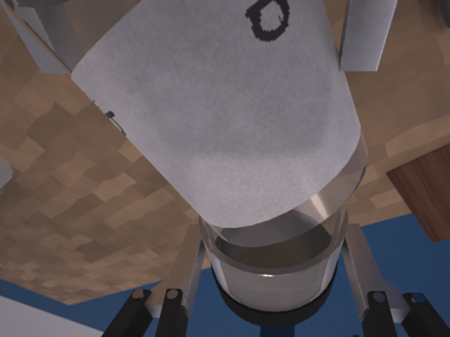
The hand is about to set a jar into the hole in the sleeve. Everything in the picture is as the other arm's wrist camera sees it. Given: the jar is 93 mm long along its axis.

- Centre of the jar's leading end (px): (282, 183)
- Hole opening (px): (271, 209)
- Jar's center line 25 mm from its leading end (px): (251, 131)
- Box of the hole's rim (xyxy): [205, 167, 340, 268]
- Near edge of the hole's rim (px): (271, 268)
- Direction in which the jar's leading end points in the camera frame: [0.50, 0.64, 0.58]
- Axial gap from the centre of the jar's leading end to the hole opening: 25 mm
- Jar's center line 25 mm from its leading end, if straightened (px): (283, 126)
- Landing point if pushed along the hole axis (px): (282, 222)
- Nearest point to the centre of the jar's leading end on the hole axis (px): (270, 170)

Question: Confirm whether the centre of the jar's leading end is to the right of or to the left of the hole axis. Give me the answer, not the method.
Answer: Right

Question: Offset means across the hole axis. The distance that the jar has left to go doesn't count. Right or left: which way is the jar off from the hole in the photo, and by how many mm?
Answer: Right, 5 mm

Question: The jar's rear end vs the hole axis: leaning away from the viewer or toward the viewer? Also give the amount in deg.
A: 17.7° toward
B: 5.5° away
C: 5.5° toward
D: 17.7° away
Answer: B

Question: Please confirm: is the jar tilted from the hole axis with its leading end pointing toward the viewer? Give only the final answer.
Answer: Yes

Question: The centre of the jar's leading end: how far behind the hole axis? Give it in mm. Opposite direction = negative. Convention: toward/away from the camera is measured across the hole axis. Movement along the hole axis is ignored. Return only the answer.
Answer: -9

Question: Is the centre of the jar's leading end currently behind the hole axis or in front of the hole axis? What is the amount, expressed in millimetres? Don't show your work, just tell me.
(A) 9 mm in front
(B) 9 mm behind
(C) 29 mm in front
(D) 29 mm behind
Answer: A
